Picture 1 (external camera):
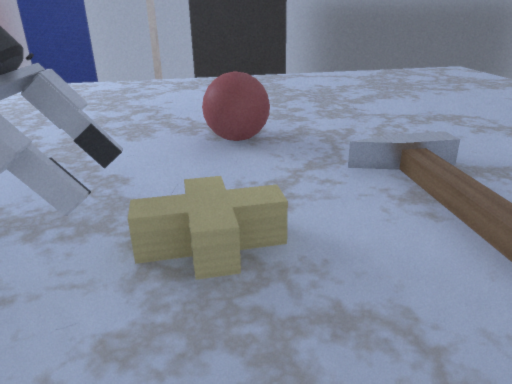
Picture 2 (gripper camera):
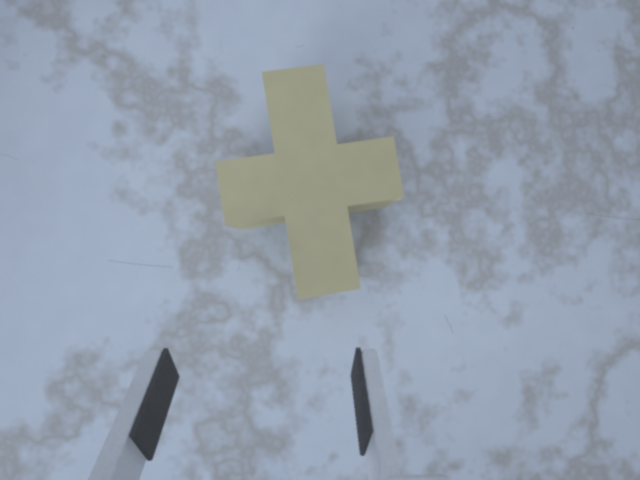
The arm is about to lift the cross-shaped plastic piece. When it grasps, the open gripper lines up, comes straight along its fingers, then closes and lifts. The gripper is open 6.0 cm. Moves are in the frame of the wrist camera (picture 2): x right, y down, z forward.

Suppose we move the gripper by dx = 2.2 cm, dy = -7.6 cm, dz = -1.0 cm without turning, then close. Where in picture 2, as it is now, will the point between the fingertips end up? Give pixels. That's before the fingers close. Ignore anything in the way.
[332, 128]

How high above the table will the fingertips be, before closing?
5.1 cm

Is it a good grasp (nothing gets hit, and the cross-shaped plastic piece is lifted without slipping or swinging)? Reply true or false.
false
